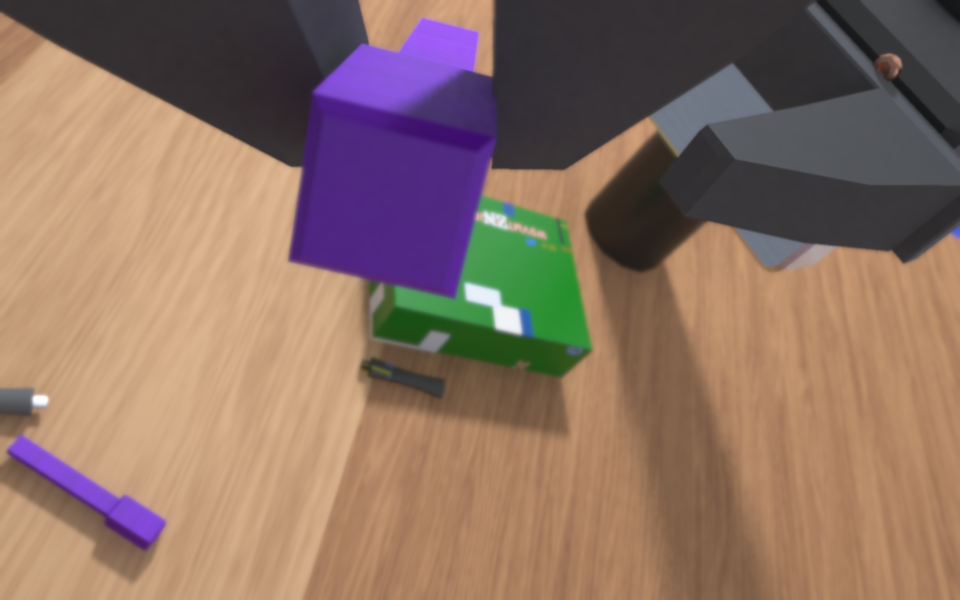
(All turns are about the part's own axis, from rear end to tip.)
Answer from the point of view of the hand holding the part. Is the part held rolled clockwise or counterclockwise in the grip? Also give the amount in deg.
clockwise, 13 deg
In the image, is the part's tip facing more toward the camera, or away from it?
away
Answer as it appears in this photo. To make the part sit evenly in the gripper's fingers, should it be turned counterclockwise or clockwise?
counterclockwise
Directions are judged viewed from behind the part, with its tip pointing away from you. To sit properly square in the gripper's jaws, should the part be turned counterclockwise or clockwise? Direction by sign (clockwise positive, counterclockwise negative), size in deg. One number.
-13
